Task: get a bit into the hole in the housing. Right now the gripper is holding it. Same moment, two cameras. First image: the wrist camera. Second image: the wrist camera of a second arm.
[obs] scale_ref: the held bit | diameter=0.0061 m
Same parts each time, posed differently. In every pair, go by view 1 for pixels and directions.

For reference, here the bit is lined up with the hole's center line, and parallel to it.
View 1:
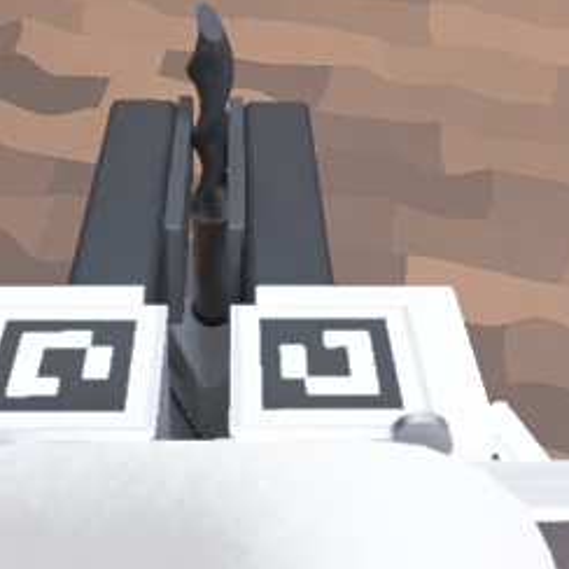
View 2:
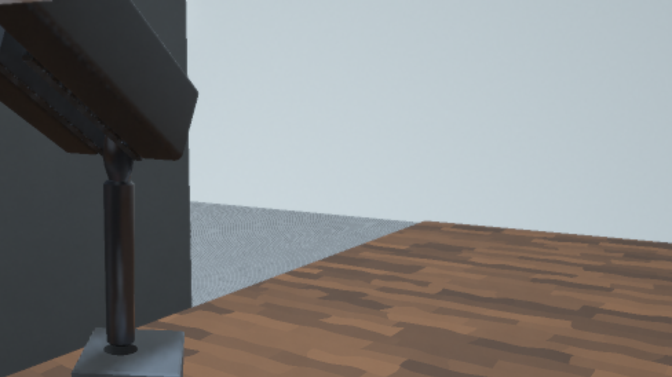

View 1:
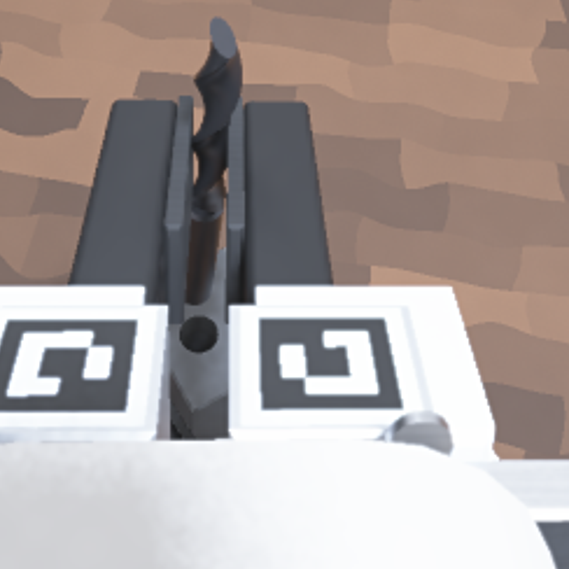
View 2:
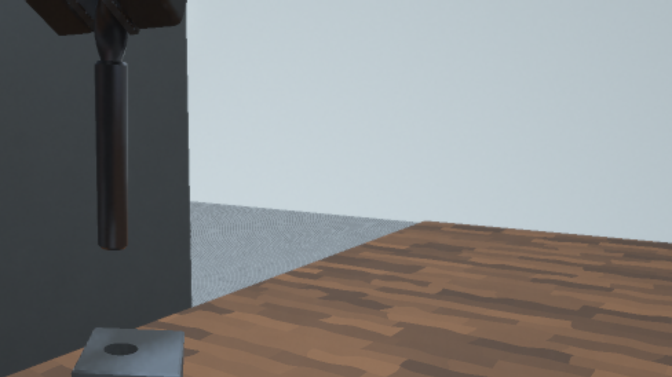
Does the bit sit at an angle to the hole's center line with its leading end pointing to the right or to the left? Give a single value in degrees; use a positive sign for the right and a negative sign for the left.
-2
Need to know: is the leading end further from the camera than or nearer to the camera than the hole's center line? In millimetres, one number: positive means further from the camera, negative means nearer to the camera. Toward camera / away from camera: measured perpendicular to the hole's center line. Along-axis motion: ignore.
-0.8
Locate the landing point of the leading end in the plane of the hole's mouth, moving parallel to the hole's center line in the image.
(193, 338)

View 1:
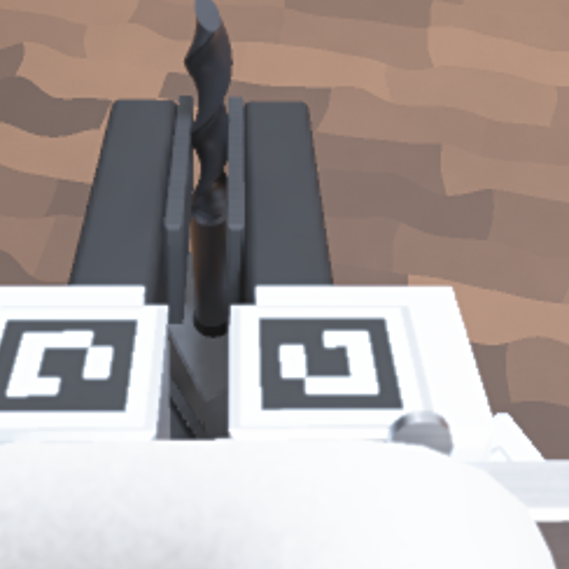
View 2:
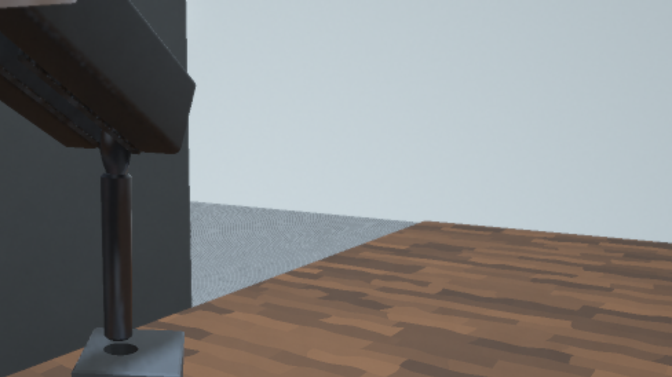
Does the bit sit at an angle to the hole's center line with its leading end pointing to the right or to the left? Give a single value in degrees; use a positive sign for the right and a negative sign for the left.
0
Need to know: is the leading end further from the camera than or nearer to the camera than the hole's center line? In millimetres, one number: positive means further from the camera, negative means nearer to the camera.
-0.4
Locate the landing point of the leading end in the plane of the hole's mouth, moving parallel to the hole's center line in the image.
(212, 319)

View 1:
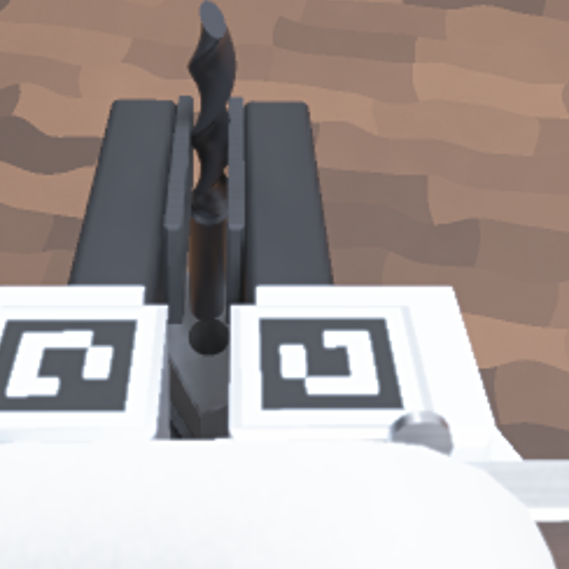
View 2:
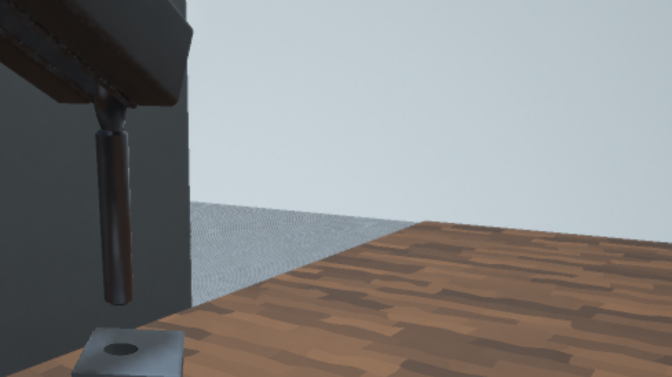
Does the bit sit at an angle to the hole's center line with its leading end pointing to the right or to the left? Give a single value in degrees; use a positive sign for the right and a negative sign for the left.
-1
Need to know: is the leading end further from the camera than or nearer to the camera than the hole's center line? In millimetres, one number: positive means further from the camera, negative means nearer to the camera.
0.0
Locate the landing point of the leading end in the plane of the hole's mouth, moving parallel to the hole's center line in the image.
(207, 336)

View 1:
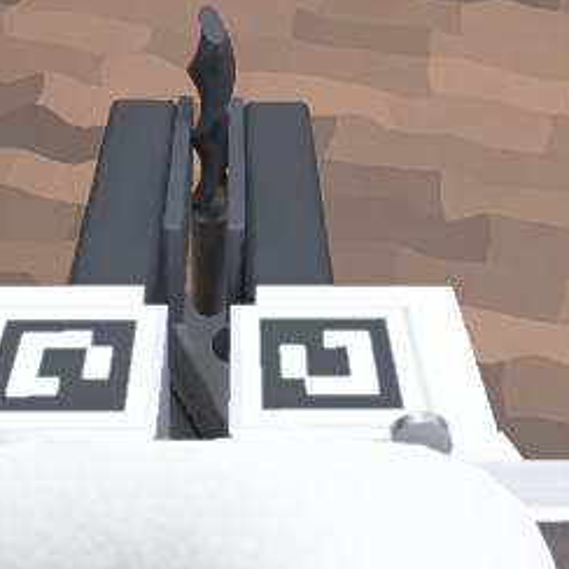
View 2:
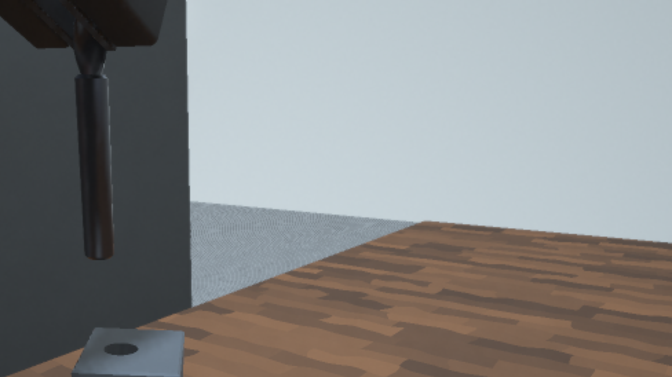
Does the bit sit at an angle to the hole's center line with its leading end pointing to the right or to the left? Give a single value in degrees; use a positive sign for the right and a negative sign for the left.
-1
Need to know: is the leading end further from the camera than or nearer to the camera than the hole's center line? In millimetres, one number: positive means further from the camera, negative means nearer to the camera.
-1.3
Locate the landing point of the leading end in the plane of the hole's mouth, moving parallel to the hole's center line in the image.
(210, 351)
